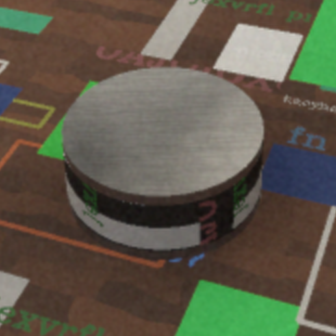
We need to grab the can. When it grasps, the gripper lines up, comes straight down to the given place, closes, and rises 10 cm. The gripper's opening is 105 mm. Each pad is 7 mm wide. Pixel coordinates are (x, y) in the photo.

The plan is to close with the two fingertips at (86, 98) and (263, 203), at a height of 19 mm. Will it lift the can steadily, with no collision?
Yes
